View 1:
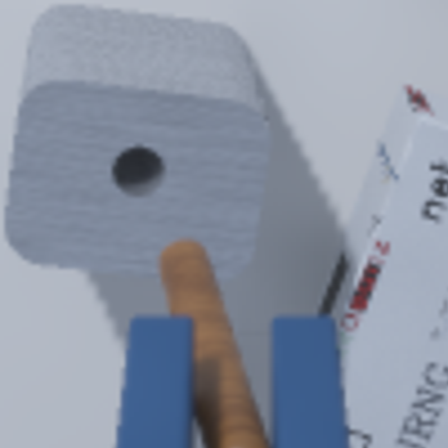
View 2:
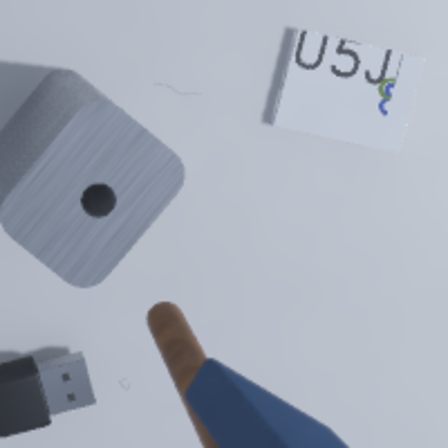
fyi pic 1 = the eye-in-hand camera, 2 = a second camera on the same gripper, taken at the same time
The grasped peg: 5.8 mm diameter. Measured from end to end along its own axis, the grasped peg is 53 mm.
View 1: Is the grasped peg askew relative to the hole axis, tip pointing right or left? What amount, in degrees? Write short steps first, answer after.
Tip at (183, 261)
30 mm back along its center line: (215, 372)
If it were straight, that would be at (194, 370)
The difference has a component of 21.0 px right
At about 10.19 px/mm, that's 21.0 / 10.19 = 2.1 mm
Its rear end leans asin(2.1 / 30) = 4° that way, so its tip points left
Answer: 4 degrees left

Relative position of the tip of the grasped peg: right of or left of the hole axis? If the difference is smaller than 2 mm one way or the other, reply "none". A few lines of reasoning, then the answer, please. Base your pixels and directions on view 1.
Tip at (183, 261), hole at (138, 171)
Gap along the axis ≈ 45.1 mm
Pushed straight in, it lands at (172, 142)
Its miss has a component of 35.1 px right
Scale that way ≈ 7.43 px/mm
Offset = 35.1 / 7.43 = 4.7 mm
Answer: right

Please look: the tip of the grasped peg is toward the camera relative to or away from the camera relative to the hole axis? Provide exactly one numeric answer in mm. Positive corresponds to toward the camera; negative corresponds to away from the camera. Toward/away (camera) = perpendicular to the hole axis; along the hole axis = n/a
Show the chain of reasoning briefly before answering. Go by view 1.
View 1: tip at (183, 261), hole at (138, 171)
View 2: tip at (163, 317), hole at (98, 200)
Let g be the gap along the axis, d the offset away from view 1's camera, and s the offset to the right in view 1
s ≈ 4.7 mm
In view 1 it looks 10.3 mm out along the axis: 0.31 g + 0.95 d - 0.03 s = 10.3
In view 2 it looks 20.2 mm out along the axis: 0.33 g - 0.85 d + 0.41 s = 20.2
Solving: g = 45.5 mm, d = -3.8 mm
Answer: 3.8

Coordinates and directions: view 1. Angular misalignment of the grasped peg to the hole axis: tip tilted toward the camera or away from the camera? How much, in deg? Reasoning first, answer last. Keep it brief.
Tip at (183, 261)
30 mm back along its center line: (215, 372)
If it were straight, that would be at (194, 370)
The difference has a component of 3.7 px away from the camera
At about 9.46 px/mm, that's 3.7 / 9.46 = 0.4 mm
Its rear end leans asin(0.4 / 30) = 1° that way, so its tip points toward the camera
Answer: 1 degree toward
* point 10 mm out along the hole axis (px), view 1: (139, 195)
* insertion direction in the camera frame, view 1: [-0.06, -0.24, 0.97]
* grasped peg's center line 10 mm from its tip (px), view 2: (179, 347)
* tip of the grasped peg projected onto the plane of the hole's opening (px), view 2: (103, 229)
